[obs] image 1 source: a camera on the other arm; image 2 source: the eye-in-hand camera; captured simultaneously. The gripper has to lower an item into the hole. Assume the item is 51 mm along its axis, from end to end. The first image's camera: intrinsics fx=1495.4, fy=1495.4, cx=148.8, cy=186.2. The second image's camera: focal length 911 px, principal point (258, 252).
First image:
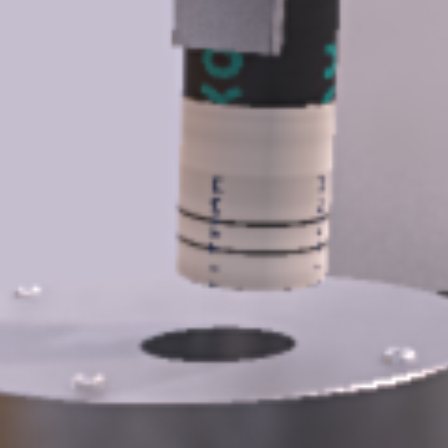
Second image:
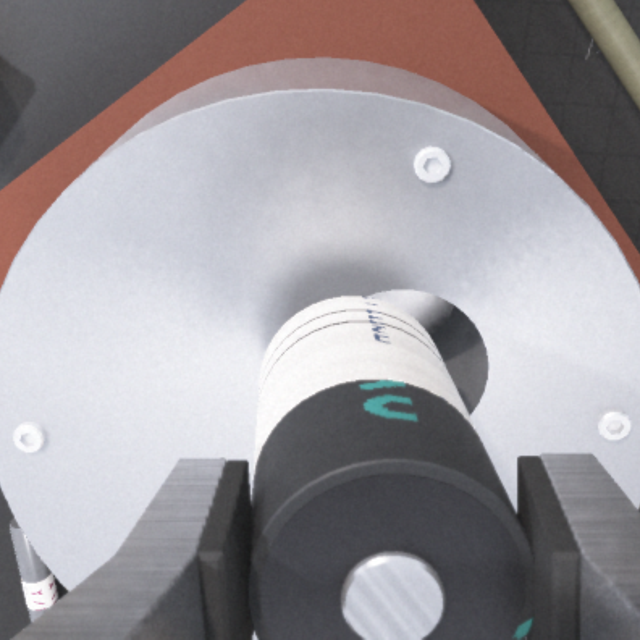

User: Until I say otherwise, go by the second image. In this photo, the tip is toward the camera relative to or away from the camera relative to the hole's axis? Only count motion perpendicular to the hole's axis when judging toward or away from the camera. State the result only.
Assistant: toward
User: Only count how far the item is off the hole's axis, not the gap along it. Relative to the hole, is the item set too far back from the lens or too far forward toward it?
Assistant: Too far forward toward the lens, 4.3 mm.
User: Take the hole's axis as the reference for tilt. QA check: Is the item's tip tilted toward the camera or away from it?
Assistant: The tip is tilted 5° away from the camera.
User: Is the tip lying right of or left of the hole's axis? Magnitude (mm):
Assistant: left, 7.4 mm
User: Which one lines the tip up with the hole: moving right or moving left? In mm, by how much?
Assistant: right, 7.4 mm
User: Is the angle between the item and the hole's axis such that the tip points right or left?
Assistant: left
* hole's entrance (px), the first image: (217, 344)
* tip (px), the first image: (250, 273)
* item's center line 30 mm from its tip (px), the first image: (257, 102)
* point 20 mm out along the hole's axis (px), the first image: (214, 228)
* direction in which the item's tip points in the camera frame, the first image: [-0.03, 0.98, 0.19]
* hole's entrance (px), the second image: (400, 370)
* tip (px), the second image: (351, 383)
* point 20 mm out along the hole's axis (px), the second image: (412, 437)
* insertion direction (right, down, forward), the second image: [0.07, -0.32, 0.95]
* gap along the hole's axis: 10.9 mm
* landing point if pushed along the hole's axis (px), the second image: (349, 350)
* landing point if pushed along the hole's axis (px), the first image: (251, 335)
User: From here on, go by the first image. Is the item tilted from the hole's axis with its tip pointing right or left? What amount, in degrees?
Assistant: left, 4 degrees
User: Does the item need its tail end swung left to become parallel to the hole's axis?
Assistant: yes
